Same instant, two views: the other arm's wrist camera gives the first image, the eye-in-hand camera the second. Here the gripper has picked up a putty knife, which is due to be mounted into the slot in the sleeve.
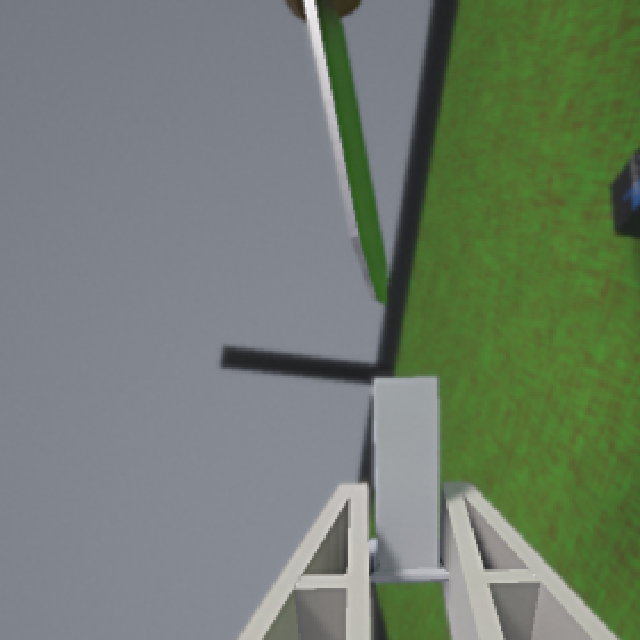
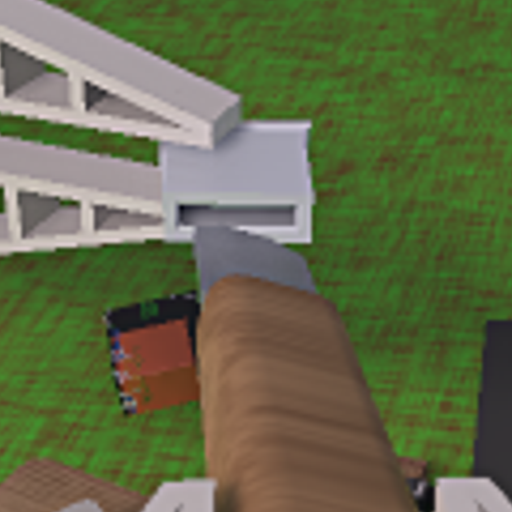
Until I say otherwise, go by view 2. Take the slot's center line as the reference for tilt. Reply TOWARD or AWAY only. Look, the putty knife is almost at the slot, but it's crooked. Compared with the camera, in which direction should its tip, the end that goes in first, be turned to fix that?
TOWARD

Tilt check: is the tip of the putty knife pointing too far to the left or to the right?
left

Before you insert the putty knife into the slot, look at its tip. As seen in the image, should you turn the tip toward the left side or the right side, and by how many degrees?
The right side, 3 degrees

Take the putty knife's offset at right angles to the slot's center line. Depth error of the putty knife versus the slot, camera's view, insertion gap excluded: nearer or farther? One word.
nearer

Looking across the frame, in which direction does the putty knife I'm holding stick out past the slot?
To the right.

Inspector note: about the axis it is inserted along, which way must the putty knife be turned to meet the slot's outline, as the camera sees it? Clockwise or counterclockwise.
counterclockwise
